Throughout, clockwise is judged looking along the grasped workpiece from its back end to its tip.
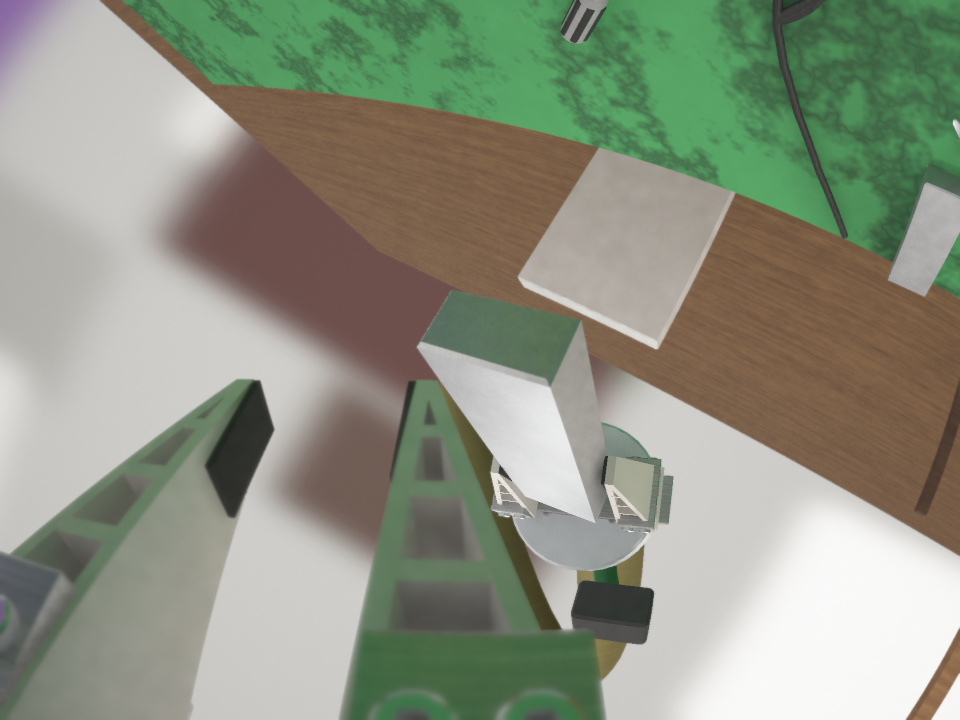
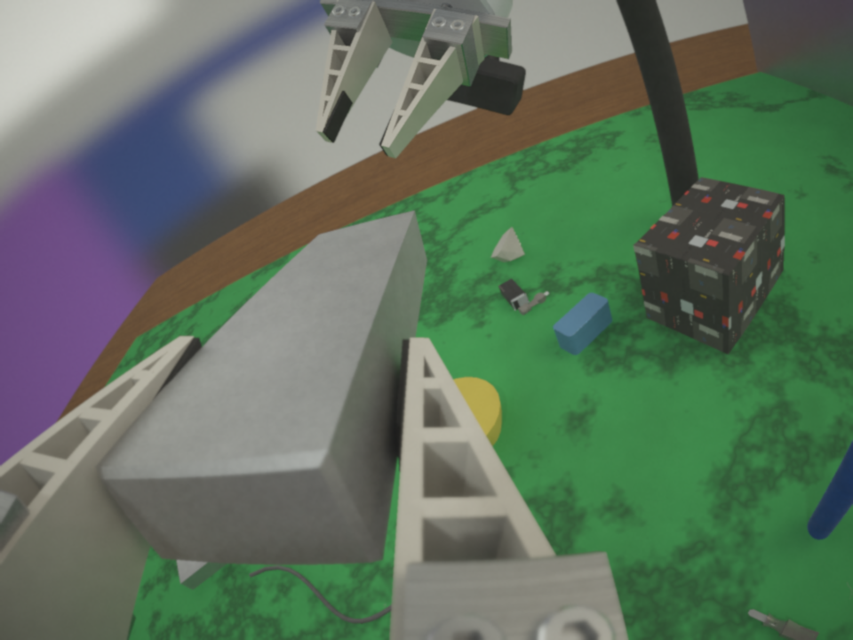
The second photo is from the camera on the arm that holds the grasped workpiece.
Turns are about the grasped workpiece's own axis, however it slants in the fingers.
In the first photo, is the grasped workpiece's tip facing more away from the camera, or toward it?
Toward
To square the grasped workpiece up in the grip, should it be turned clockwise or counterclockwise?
Clockwise
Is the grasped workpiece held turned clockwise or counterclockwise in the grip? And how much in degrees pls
Counterclockwise, 14°
